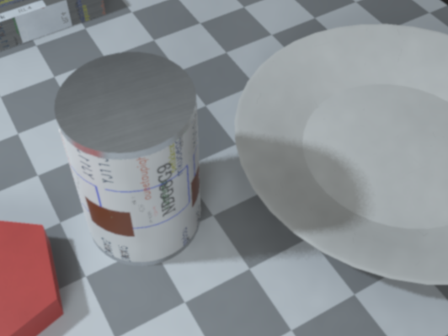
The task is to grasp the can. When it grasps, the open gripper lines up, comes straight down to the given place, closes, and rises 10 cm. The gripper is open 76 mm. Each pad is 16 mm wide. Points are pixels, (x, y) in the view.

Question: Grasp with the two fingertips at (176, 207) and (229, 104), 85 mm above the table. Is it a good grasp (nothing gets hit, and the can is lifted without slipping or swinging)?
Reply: No.
